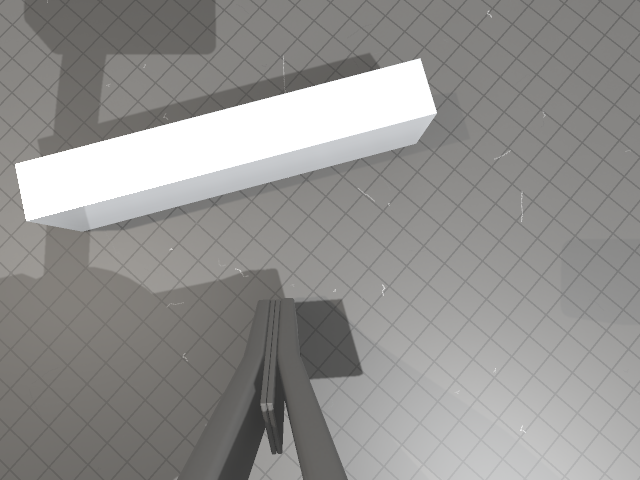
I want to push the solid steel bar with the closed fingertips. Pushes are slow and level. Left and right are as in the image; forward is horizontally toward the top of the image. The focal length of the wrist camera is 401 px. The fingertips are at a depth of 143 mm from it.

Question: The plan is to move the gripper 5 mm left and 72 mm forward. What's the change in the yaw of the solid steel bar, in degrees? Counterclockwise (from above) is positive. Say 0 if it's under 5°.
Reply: 22
